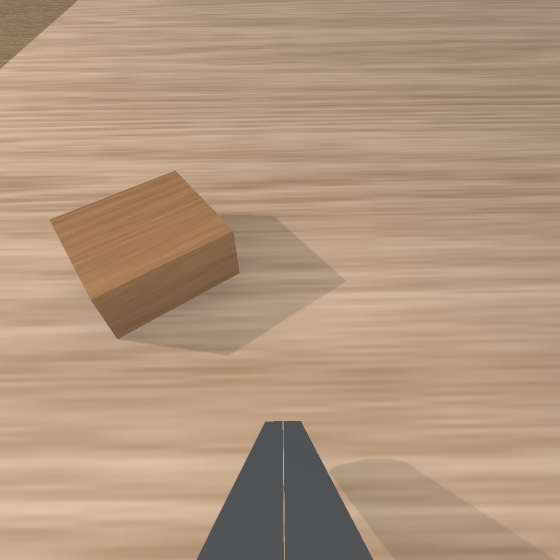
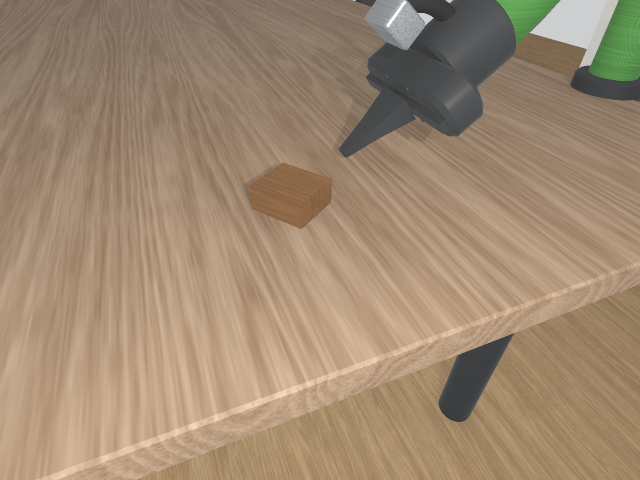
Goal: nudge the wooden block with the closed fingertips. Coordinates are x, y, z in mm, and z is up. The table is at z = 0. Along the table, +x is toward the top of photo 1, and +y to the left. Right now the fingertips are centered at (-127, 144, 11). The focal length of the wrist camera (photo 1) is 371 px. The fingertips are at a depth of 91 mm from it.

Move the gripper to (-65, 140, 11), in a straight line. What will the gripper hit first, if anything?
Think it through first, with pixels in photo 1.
Path of the gripper's tip: (283, 432) to (293, 251)
Height above the table: 11 mm to 11 mm
Nothing is in the way.
Answer: Nothing

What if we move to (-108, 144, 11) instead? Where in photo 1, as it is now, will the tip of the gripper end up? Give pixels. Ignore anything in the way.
(282, 362)
